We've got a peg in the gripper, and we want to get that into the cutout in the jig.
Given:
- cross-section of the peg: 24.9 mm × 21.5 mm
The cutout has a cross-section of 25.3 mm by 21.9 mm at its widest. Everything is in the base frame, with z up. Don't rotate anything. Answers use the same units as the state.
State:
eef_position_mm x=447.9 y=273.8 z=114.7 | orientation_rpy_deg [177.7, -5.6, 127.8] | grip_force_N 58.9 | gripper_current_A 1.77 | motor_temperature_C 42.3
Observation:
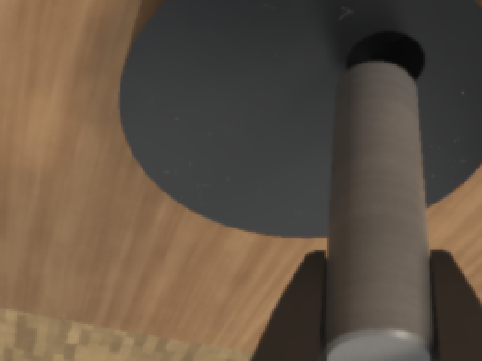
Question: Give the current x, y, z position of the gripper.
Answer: x=447.9 y=273.8 z=114.7
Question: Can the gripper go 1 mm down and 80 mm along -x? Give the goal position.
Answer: x=367.9 y=273.8 z=113.7
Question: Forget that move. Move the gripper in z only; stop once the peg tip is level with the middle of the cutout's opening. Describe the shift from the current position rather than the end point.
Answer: x=0.0 y=0.0 z=-9.7
